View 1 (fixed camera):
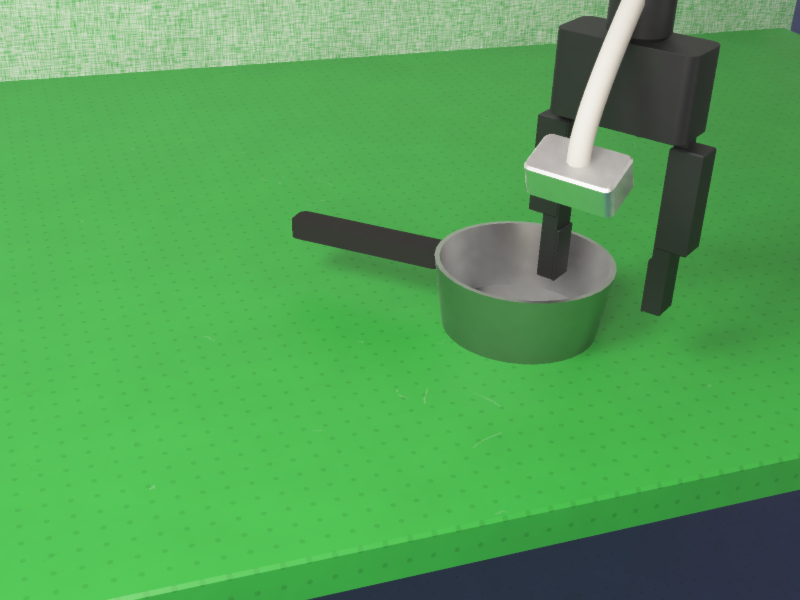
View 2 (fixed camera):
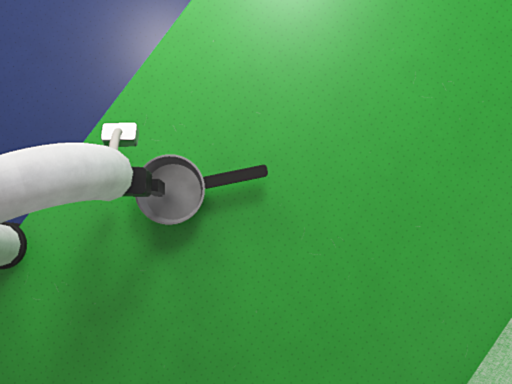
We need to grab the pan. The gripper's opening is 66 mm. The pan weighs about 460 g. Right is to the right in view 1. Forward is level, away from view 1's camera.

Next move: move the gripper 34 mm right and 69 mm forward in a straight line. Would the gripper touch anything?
Yes
